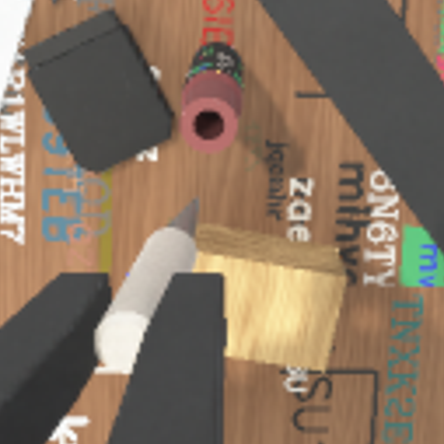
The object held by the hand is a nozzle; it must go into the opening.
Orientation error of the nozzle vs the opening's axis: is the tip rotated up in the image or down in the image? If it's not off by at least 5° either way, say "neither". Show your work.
Tip at (196, 200)
50 mm back along its center line: (148, 298)
If it were straight, that would be at (182, 294)
The difference has a component of 3.2 px down in the image
At about 6.93 px/mm, that's 3.2 / 6.93 = 0.5 mm
Its back end leans asin(0.5 / 50) = 1° that way, so its tip points up in the image
So: neither
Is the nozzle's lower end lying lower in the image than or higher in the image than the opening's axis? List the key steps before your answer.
Tip at (196, 200), opening at (208, 125)
Gap along the axis ≈ 83.0 mm
Pushed straight in, it lands at (208, 117)
Its miss has a component of 7.8 px up in the image
Scale that way ≈ 3.84 px/mm
Offset = 7.8 / 3.84 = 2.0 mm
So: higher
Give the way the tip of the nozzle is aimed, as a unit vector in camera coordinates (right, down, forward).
[-0.04, -0.23, 0.97]
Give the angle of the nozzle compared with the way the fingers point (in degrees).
3°
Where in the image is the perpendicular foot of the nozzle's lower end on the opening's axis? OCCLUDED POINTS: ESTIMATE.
(196, 211)
